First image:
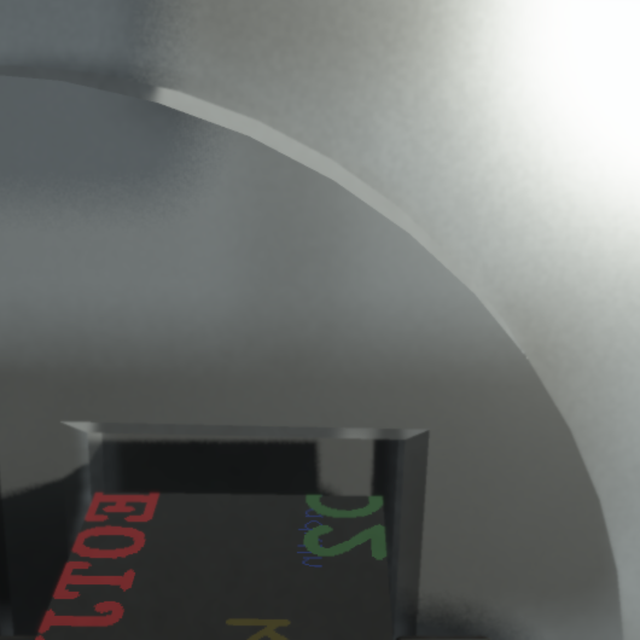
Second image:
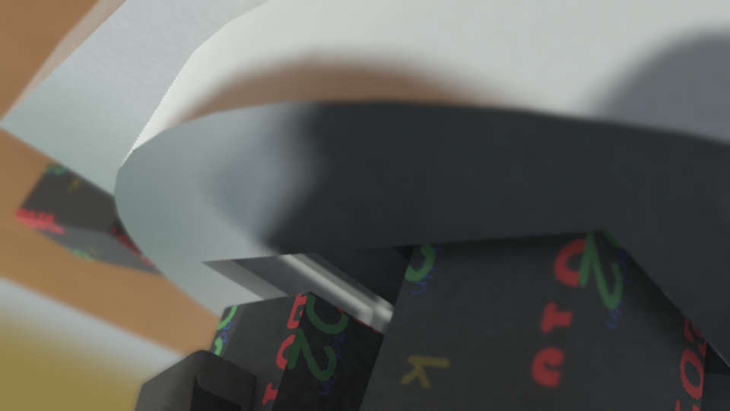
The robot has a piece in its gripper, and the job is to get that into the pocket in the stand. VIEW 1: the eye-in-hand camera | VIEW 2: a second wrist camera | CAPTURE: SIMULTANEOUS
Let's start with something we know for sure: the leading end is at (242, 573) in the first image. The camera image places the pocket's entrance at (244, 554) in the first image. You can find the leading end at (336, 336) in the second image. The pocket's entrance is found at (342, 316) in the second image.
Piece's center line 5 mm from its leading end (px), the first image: (237, 610)
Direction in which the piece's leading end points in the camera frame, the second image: [0.24, -0.84, 0.49]
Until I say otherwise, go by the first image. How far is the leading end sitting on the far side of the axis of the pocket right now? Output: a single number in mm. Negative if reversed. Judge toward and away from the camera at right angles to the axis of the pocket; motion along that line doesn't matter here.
0
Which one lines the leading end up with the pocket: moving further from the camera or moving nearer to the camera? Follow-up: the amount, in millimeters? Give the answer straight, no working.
0 mm
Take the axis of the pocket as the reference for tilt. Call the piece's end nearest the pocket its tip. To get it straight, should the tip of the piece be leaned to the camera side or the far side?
Lean it 7° to the far side.
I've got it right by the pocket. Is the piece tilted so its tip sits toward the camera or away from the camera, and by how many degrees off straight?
Tip toward the camera, 7°
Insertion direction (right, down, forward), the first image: [0.00, -0.30, 0.95]
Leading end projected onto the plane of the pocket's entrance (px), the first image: (244, 556)
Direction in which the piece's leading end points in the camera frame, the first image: [0.02, -0.40, 0.92]
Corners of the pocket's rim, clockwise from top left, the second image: (217, 267), (317, 261), (469, 364), (360, 352)
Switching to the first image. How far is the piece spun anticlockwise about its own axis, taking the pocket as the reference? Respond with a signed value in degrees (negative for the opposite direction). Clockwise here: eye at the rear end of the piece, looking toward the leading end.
+1
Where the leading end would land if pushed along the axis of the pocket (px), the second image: (343, 316)
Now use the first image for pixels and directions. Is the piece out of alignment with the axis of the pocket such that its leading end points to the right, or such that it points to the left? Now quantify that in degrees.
Right, 1 degree
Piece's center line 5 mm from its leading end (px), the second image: (326, 371)
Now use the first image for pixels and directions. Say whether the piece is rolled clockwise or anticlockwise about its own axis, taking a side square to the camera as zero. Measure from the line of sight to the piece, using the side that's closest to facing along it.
Anticlockwise
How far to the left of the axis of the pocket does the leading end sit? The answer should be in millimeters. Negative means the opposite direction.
0
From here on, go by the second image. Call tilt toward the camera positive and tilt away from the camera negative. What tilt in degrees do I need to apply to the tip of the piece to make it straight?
+4°
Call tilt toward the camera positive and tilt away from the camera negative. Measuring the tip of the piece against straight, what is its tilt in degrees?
-4°
